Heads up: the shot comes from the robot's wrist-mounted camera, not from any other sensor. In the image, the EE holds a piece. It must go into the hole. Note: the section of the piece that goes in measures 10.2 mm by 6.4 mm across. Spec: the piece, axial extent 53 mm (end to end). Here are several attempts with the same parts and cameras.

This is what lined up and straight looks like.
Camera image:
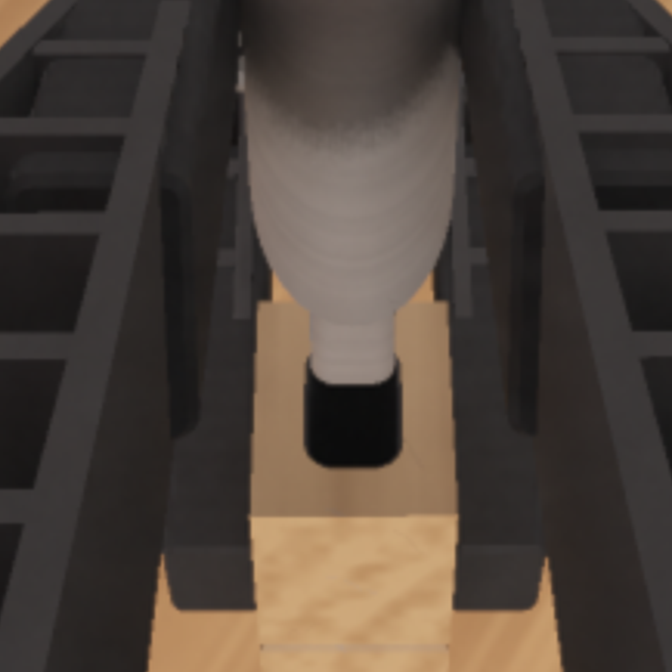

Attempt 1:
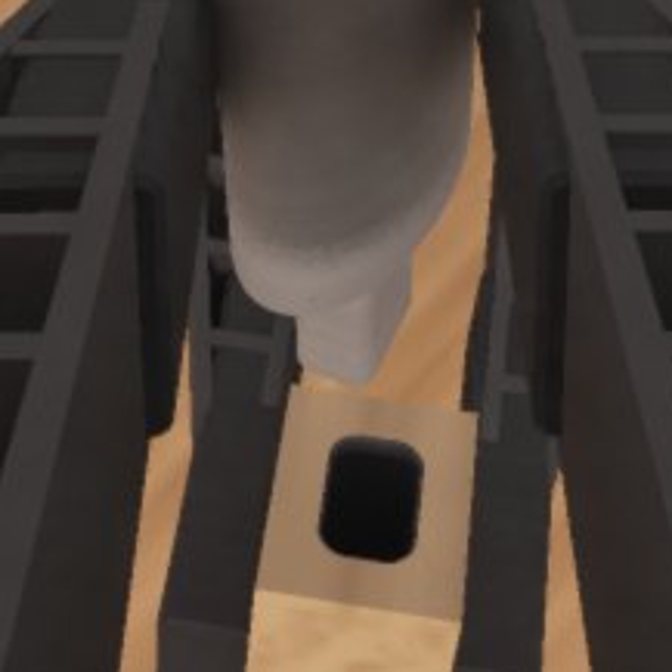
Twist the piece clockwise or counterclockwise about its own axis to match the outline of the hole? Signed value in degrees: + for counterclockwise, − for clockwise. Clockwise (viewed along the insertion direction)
+17

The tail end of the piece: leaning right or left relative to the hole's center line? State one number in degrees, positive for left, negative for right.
+5

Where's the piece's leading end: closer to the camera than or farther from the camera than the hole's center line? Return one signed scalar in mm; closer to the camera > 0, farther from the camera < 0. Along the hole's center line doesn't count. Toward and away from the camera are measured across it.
-3.1

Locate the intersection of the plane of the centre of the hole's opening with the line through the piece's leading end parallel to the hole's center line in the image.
(336, 458)

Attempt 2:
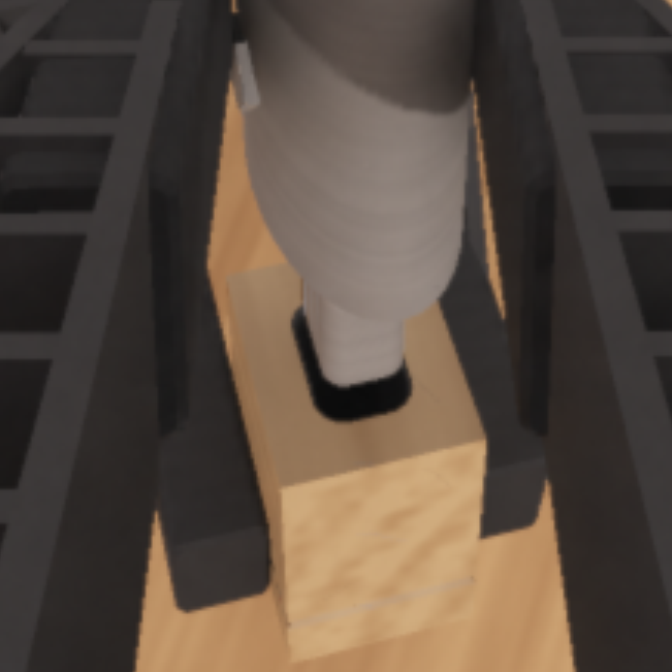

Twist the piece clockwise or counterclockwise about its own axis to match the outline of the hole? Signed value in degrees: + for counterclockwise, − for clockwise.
0

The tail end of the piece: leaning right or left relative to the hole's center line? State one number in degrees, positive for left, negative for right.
0

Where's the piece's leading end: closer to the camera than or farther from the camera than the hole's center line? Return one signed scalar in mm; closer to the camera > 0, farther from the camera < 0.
0.0

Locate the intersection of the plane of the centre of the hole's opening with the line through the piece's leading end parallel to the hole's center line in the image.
(351, 354)

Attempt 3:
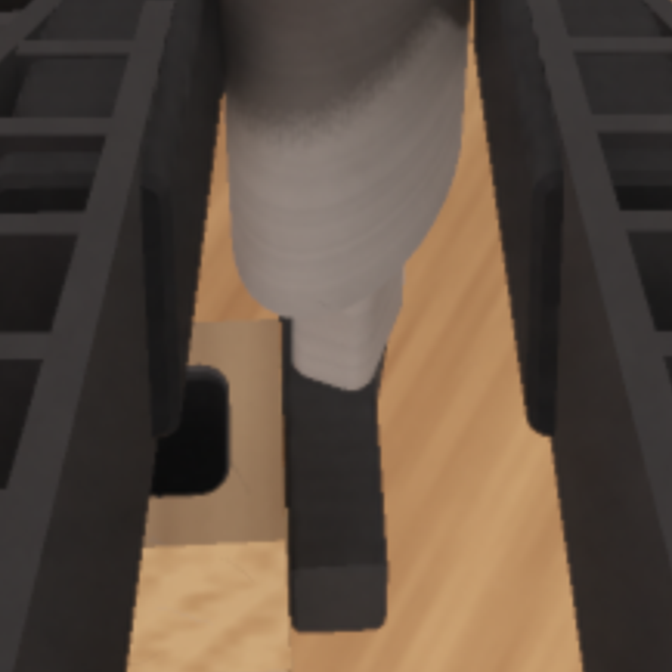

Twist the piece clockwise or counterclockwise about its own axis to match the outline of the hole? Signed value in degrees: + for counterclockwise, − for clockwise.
+23

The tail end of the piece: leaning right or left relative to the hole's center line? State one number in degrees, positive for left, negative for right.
-1

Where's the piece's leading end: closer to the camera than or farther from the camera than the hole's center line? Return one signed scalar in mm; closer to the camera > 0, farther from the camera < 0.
-2.4

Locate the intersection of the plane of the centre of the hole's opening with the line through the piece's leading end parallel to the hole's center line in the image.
(348, 389)

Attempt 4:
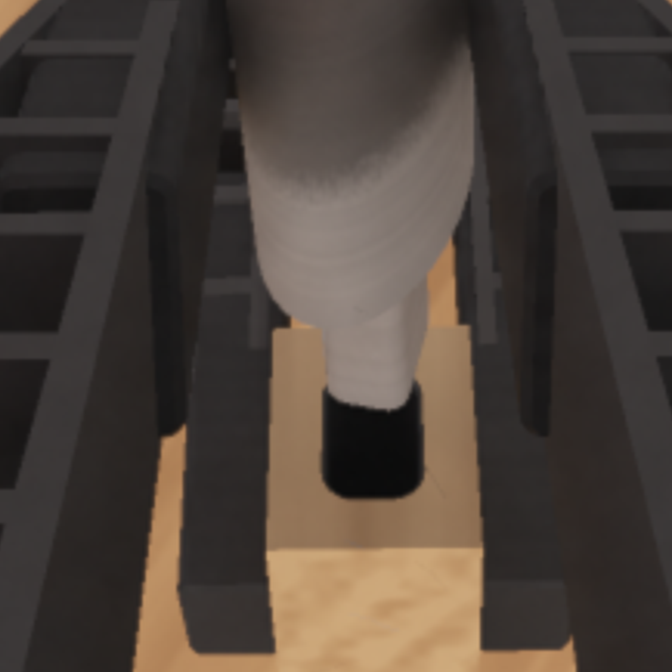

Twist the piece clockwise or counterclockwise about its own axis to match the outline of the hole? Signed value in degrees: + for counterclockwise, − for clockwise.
+14

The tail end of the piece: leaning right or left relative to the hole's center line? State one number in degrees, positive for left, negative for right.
+1

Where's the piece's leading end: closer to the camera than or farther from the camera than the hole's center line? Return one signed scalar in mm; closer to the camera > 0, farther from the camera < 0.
-2.2

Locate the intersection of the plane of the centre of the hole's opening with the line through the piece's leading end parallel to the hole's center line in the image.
(380, 408)

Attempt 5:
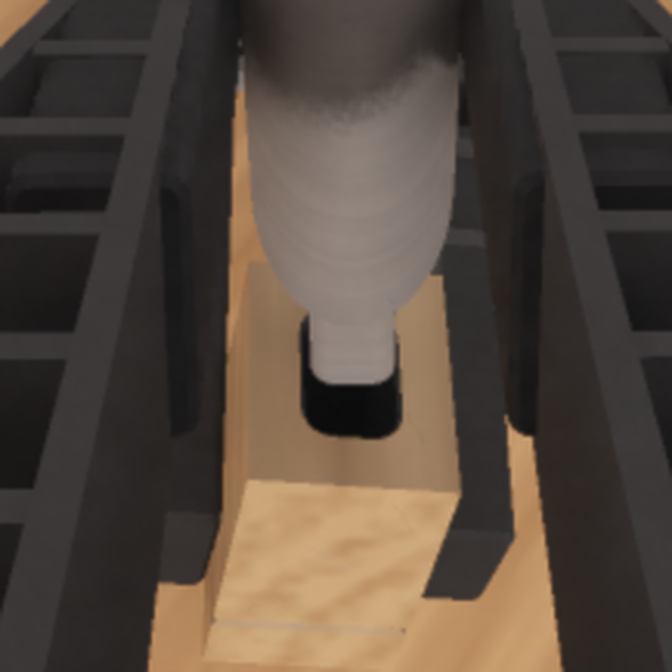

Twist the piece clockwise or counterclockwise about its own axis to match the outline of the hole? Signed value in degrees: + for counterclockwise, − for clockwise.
+2

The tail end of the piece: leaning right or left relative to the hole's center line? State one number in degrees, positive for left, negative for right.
+9

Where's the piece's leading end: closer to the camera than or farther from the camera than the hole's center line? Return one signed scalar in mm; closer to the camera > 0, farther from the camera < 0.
-1.5

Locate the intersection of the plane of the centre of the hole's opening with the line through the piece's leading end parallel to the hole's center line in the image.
(345, 353)

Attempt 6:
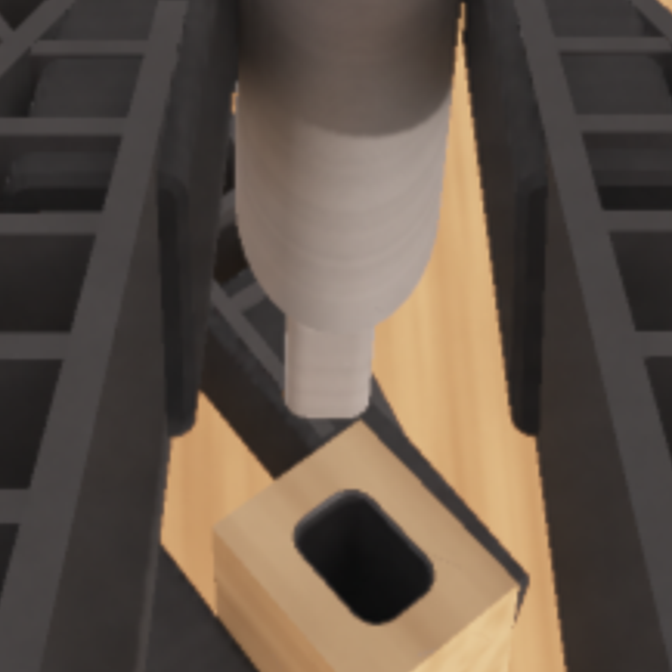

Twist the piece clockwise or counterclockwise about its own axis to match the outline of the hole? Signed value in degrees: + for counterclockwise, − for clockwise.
+40

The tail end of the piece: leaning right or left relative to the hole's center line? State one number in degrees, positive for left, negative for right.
-2

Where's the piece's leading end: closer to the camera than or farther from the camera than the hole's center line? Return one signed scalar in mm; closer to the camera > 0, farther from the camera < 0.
-3.6

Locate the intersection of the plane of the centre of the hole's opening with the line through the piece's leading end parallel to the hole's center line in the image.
(324, 514)

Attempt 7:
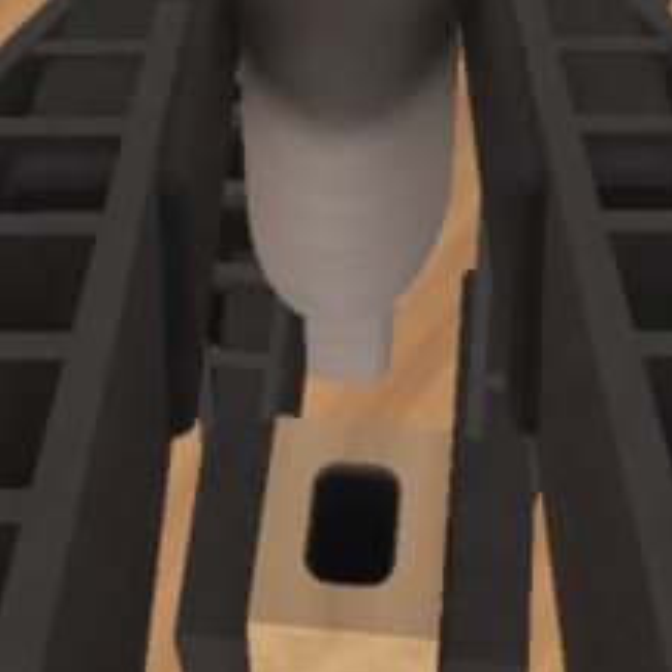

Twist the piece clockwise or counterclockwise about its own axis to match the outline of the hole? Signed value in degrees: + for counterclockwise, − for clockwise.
0

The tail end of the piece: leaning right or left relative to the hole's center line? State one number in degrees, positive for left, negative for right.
0

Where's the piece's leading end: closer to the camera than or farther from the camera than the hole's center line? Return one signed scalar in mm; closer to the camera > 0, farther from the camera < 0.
+0.2

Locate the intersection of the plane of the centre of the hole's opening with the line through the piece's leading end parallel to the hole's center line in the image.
(353, 524)
